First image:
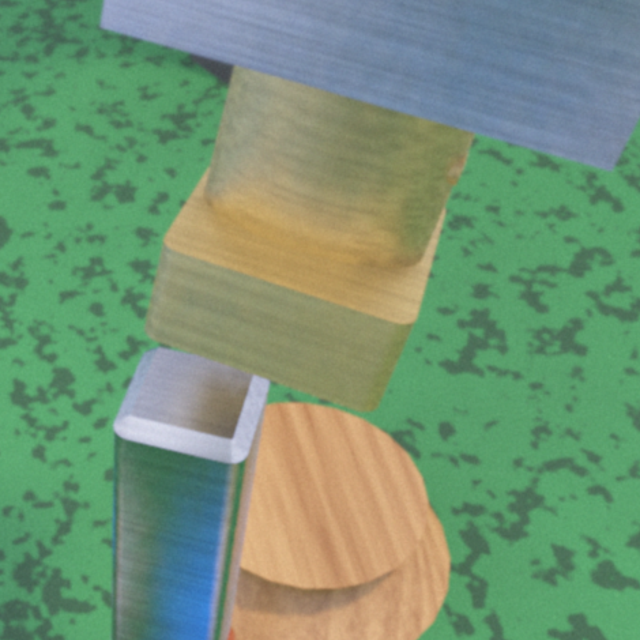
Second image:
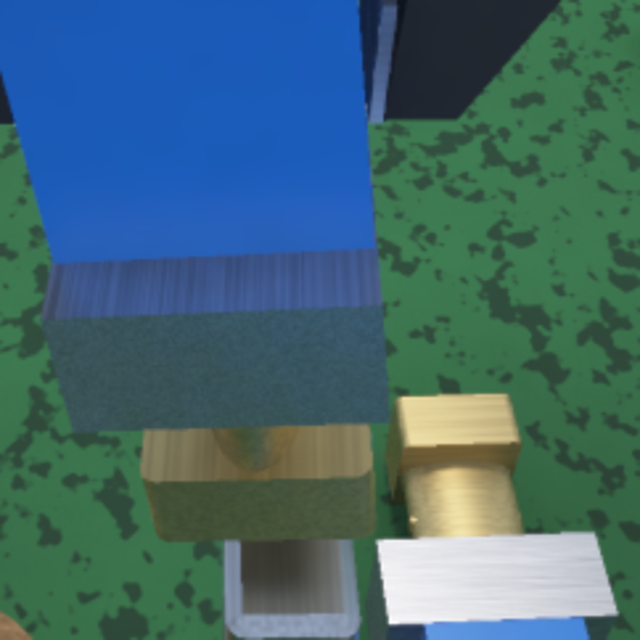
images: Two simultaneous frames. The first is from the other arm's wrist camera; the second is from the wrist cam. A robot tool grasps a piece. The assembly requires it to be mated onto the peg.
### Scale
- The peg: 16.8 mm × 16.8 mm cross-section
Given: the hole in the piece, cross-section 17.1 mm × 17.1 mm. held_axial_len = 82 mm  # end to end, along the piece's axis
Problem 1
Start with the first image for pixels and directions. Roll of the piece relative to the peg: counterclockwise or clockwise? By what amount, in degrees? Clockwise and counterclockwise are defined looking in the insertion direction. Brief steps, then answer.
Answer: Across its bottom, its midline runs from (174, 276) to (394, 348)
Matched to the peg, that would run from (173, 279) to (395, 345)
So it's rolled about 3° clockwise
So: 3° clockwise
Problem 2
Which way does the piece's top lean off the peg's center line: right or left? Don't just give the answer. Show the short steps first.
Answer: Bottom at (282, 311)
30 mm back along its center line: (361, 68)
If it were straight, that would be at (319, 78)
The difference has a component of 41.8 px right
At about 10.62 px/mm, that's 41.8 / 10.62 = 3.9 mm
Its top leans asin(3.9 / 30) = 7° that way, so its bottom points left
So: right
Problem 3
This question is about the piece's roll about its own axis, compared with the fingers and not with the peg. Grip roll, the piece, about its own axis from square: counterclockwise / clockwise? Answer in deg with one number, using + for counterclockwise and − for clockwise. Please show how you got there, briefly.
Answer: Across its bottom, its midline runs from (174, 276) to (394, 348)
Square in the fingers, that would run from (173, 279) to (395, 344)
So it's rolled about 4° clockwise
So: -4
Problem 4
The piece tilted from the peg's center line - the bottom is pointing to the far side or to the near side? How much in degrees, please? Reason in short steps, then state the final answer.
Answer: If it were straight, the piece would be seen about 49° from end-on
It's seen about 55° from end-on
Its top leans 55 - 49 = 6° to the far side, so its bottom points to the near side
So: 6° to the near side
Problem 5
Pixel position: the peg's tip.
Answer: (193, 391)
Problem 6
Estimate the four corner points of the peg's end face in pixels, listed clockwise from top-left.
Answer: (158, 346), (255, 367), (232, 440), (129, 416)
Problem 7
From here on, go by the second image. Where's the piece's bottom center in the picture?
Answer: (266, 445)
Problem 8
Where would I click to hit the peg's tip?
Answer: (290, 562)
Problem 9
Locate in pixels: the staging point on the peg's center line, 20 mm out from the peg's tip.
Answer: (297, 484)
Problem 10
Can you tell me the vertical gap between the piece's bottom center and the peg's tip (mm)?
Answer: 13.1
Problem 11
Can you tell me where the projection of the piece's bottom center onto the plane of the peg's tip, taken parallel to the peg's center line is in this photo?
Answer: (263, 496)
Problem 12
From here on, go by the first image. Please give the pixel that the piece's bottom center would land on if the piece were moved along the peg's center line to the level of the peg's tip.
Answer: (269, 390)
